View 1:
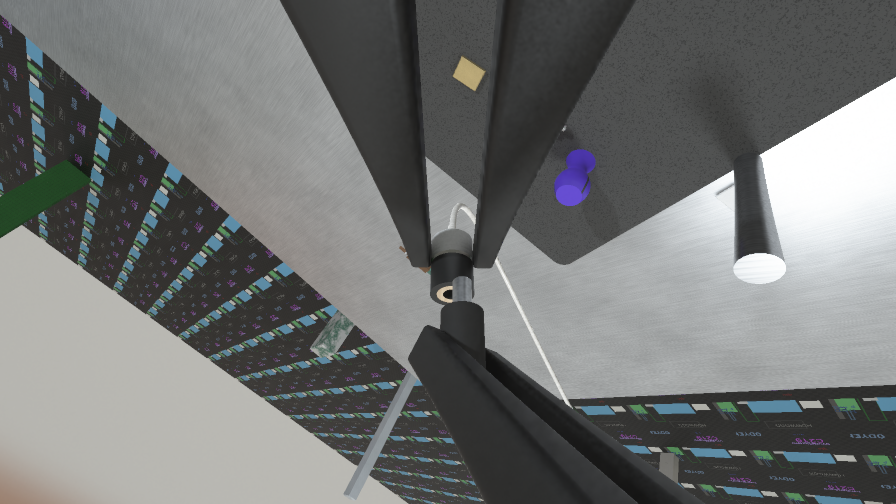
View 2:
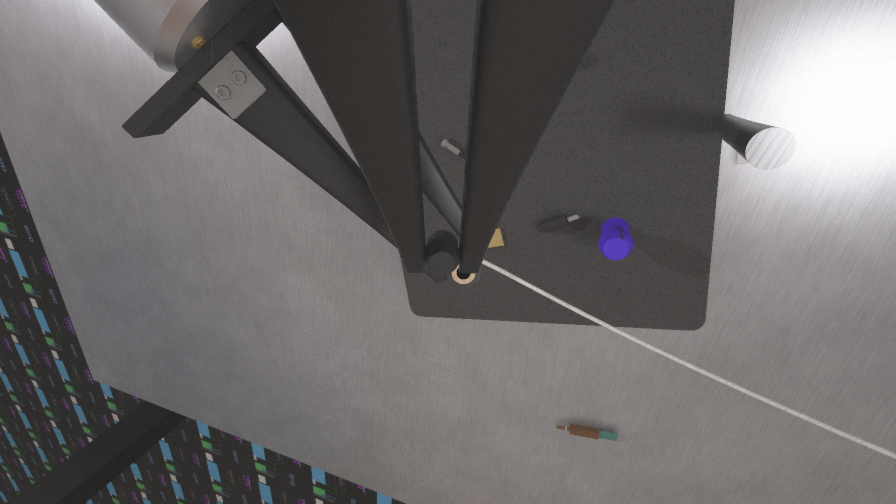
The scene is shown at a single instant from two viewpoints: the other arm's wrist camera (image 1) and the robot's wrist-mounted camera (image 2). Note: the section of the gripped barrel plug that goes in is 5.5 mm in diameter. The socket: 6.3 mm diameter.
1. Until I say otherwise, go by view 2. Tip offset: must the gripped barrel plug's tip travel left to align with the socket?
no

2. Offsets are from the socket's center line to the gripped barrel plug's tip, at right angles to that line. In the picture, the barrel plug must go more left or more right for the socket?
More right

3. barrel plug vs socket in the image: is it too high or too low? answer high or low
high

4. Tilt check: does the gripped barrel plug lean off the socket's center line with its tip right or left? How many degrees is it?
right, 1°

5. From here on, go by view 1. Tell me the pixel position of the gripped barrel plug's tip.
(462, 279)

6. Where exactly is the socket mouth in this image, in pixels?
(452, 294)

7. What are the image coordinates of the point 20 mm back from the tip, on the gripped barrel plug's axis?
(462, 342)

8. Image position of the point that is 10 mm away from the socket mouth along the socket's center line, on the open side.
(452, 320)

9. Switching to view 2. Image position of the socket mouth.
(463, 272)

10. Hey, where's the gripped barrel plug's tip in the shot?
(442, 239)

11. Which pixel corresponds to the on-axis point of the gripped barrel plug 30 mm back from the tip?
(442, 257)

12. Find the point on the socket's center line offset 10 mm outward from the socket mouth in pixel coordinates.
(465, 279)

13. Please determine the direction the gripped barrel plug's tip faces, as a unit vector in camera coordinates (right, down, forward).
[0.00, -0.24, 0.97]

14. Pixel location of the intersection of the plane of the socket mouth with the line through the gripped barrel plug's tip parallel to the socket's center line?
(442, 236)

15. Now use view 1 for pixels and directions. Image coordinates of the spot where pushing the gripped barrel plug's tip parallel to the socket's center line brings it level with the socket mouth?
(461, 261)

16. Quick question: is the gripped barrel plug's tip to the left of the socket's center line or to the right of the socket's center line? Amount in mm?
right, 3 mm

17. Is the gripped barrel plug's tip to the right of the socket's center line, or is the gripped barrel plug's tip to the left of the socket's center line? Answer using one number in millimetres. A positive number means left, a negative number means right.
-3
